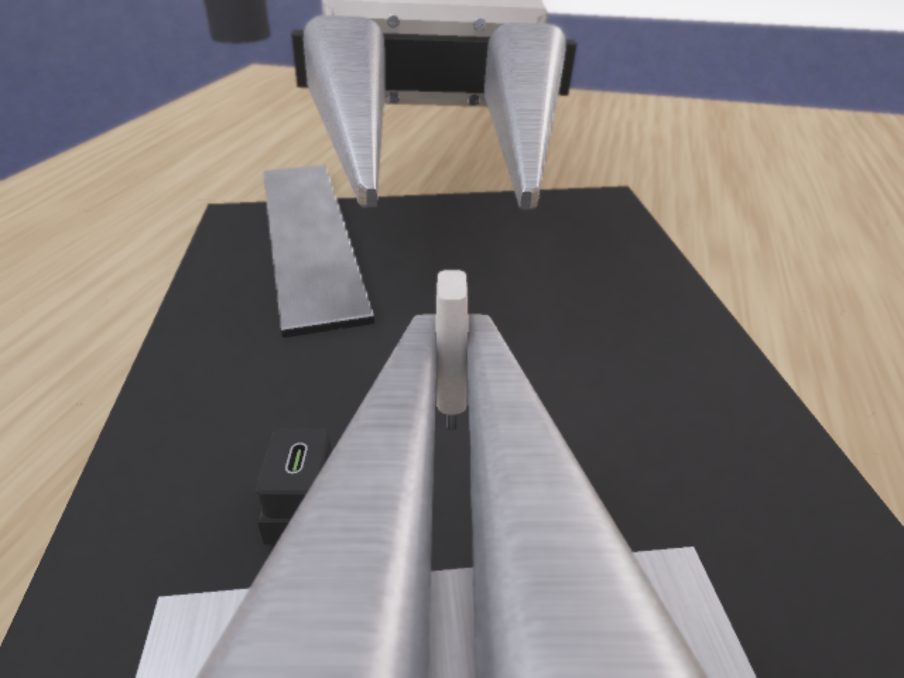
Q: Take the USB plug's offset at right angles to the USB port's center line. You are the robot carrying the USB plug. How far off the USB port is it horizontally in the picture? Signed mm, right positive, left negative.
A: +37.4 mm
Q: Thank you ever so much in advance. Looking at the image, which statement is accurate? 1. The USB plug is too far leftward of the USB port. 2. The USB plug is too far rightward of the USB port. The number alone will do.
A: 2
